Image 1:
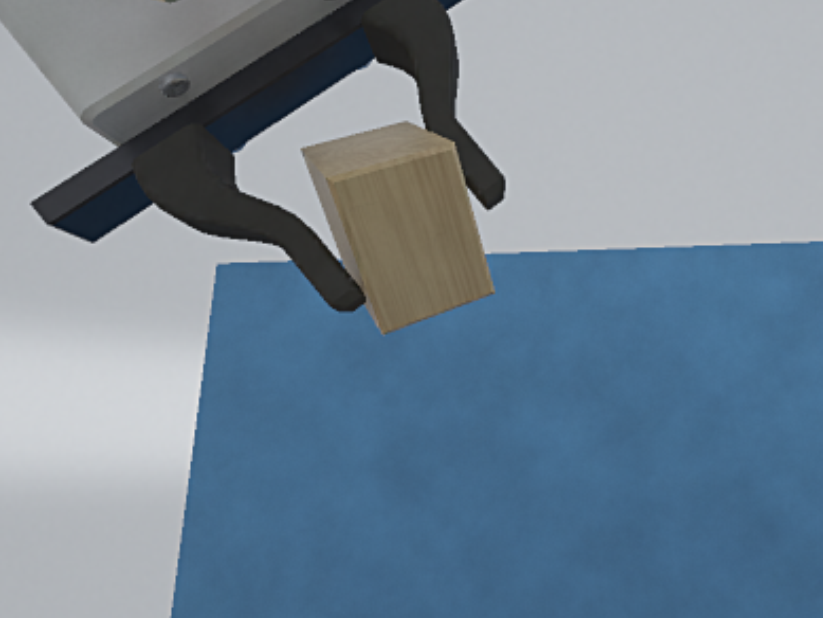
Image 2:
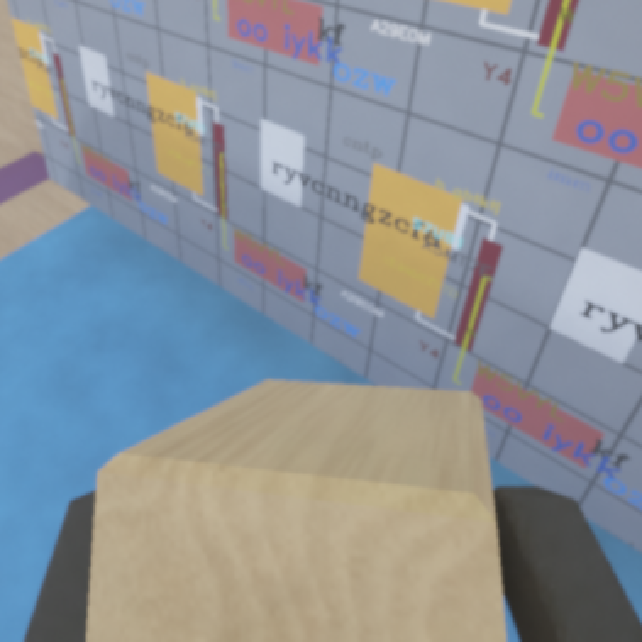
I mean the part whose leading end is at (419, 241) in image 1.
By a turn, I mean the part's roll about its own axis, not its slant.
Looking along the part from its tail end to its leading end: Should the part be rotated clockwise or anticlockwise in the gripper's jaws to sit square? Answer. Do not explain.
Clockwise
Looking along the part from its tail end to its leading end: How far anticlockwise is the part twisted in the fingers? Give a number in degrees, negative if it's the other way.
+19.3
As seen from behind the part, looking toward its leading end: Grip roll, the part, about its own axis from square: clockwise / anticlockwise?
Anticlockwise
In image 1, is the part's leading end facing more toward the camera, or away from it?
Toward
